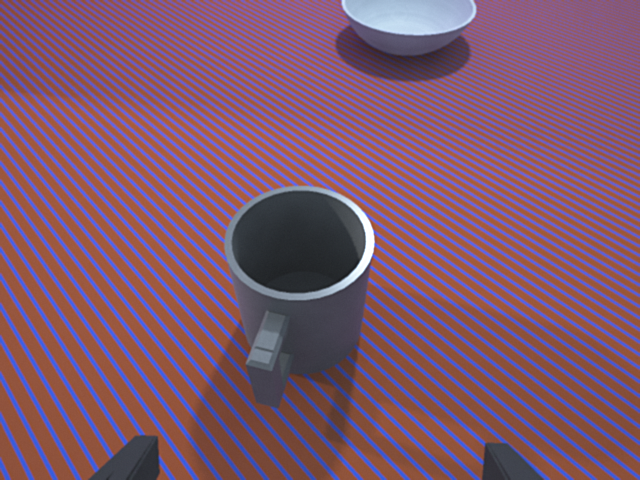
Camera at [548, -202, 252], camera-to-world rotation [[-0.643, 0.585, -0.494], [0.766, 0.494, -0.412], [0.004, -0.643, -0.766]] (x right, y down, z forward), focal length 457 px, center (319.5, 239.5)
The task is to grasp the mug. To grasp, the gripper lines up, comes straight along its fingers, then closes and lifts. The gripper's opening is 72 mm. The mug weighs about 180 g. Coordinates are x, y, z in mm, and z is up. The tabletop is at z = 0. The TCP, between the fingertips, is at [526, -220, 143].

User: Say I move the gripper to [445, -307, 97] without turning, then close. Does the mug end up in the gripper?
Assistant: No

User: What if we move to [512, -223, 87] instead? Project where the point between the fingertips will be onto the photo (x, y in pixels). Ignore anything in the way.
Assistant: [340, 464]
